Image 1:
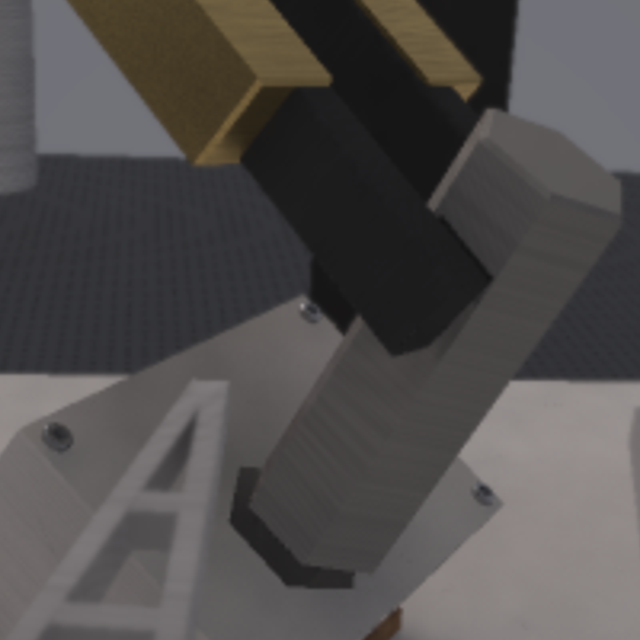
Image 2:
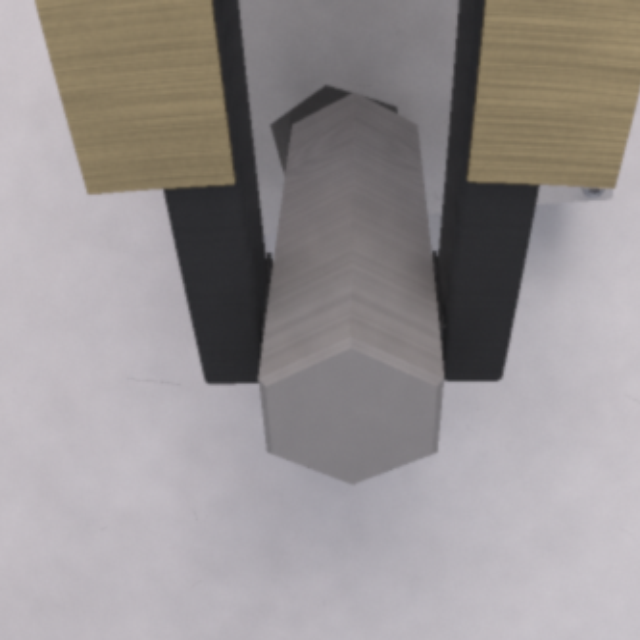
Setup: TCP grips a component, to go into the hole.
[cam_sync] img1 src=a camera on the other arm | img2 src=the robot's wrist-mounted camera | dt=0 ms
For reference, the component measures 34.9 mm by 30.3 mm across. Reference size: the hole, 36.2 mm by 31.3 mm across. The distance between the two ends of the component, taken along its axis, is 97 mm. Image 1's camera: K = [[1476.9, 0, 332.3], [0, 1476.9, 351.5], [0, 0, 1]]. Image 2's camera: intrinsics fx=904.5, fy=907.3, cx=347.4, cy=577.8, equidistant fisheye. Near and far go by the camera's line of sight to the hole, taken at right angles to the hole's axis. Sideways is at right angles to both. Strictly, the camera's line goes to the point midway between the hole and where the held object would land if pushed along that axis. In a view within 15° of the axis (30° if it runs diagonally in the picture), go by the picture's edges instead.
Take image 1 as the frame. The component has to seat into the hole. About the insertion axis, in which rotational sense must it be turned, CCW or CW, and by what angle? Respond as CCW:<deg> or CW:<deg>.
CCW:8.9
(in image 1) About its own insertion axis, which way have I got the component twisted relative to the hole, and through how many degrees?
Clockwise, through 8.9 degrees.
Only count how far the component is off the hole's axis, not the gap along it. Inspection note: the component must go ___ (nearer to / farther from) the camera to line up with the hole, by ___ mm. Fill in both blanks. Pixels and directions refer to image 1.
Nearer to, 3 mm
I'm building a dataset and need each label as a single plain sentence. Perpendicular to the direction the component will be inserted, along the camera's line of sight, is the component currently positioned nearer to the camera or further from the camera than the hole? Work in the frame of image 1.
It is positioned further from the camera.
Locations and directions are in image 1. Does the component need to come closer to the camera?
Yes.
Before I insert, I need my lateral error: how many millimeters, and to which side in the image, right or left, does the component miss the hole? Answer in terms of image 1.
2 mm, right
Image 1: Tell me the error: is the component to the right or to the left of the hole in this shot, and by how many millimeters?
To the right, 2 millimeters
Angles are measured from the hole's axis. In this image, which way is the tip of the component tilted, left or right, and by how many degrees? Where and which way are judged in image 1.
Right, 7.7 degrees
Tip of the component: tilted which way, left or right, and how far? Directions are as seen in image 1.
7.7° to the right
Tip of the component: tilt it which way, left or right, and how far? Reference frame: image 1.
7.7° to the left
